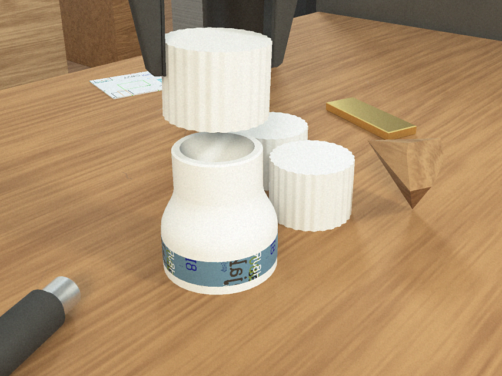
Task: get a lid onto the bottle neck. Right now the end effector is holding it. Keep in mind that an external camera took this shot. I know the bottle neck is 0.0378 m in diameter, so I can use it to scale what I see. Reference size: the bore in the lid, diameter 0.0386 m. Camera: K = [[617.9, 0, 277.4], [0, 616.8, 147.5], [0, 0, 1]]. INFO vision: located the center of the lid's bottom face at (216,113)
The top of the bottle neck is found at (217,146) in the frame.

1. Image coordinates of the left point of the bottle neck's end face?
(173,147)
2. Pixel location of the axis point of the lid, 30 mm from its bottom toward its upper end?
(216,40)
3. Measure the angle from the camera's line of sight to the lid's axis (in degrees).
70°
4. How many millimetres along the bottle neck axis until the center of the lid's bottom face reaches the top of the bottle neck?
14 mm
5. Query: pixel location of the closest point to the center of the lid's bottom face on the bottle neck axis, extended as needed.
(216,113)
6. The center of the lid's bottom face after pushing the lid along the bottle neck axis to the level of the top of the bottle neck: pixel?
(217,146)
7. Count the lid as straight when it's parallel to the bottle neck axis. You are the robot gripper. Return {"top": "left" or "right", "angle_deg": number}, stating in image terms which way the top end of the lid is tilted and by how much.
{"top": "right", "angle_deg": 2}
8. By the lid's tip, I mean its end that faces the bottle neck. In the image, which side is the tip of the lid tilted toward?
Left
